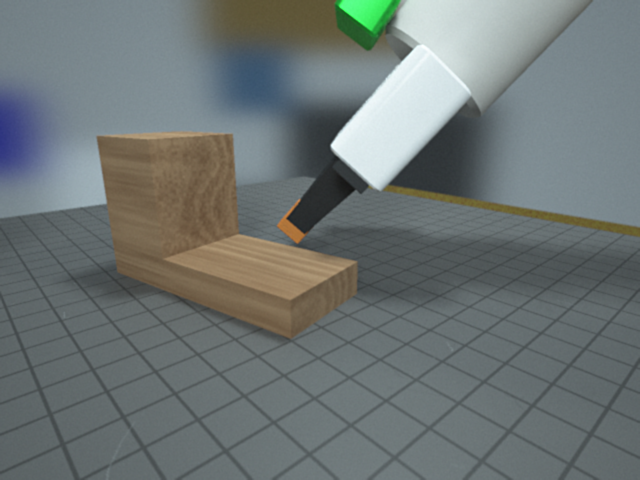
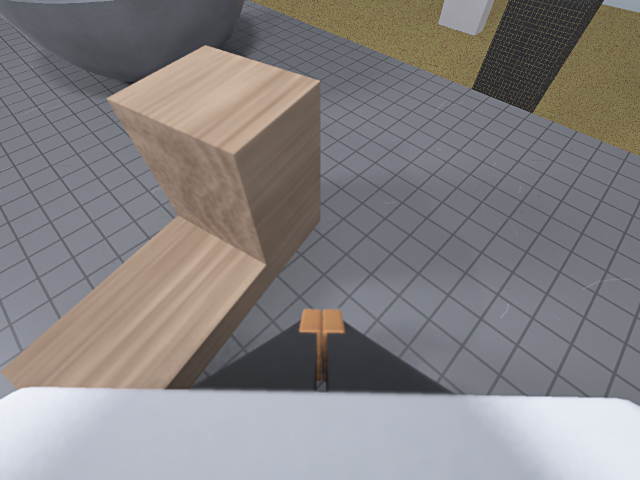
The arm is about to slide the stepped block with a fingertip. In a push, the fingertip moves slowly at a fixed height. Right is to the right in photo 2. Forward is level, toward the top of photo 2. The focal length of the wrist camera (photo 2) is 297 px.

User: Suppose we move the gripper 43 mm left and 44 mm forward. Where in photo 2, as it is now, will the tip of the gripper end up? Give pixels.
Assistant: (229, 237)

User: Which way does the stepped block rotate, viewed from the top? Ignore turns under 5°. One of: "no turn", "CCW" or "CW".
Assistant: no turn
